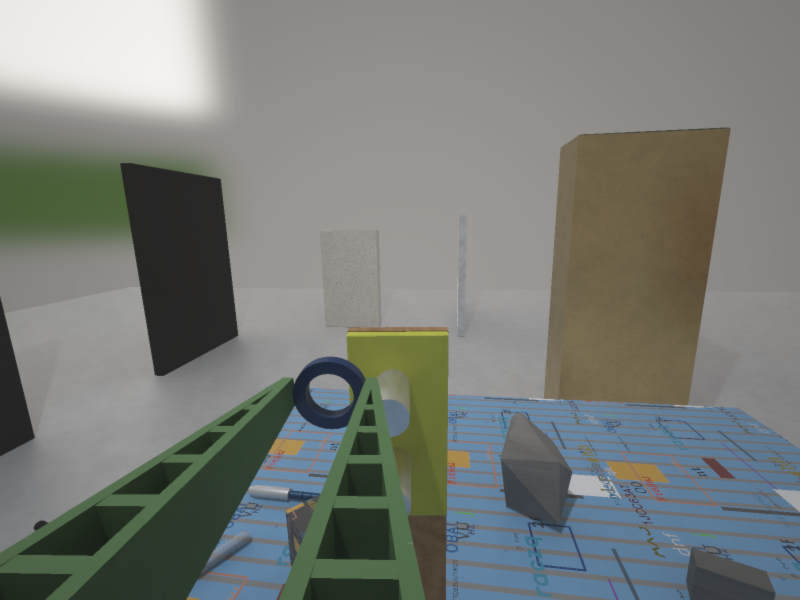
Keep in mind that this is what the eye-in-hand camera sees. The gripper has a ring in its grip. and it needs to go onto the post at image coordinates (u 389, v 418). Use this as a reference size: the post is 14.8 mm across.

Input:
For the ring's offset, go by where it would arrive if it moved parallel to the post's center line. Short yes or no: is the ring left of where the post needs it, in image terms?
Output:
Yes
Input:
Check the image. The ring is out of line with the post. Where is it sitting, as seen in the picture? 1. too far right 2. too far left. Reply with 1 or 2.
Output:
2
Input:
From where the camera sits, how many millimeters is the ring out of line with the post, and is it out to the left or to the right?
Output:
21 mm, to the left
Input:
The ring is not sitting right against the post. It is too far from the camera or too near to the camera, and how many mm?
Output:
Too near to the camera, by 10 mm.
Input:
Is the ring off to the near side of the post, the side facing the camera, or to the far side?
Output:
near
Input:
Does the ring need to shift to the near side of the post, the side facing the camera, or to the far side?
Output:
far
